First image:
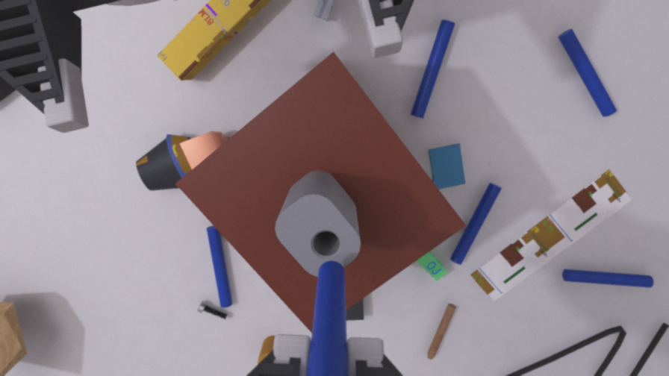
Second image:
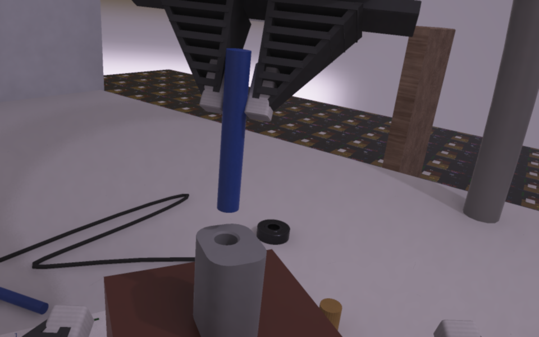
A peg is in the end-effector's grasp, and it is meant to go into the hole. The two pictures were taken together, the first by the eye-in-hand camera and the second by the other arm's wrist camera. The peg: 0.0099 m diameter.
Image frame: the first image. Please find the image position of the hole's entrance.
[326, 244]
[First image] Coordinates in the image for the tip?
[331, 273]
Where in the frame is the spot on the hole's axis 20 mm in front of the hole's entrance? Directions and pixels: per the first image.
[324, 266]
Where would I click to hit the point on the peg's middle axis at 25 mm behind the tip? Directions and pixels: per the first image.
[330, 307]
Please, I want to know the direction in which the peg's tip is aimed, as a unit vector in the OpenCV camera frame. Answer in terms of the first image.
[0.01, -0.25, 0.97]
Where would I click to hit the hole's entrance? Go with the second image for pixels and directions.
[226, 237]
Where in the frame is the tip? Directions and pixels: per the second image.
[227, 207]
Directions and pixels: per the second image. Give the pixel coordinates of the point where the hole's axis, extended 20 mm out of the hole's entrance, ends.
[228, 196]
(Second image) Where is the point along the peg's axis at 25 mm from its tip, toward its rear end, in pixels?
[231, 155]
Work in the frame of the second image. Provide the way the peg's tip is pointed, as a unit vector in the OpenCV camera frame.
[-0.10, 0.93, 0.36]
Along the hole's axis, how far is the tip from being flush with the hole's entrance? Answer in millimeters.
11 mm
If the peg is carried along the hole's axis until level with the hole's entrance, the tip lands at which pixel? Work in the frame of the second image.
[226, 229]
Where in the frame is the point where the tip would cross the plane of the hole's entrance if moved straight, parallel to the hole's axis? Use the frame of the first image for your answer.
[332, 260]
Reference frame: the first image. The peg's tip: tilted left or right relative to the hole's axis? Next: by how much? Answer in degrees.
0°
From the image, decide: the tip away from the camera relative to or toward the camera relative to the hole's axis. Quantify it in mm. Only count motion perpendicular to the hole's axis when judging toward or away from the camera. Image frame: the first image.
7 mm away
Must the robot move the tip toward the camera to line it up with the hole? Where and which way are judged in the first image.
Yes
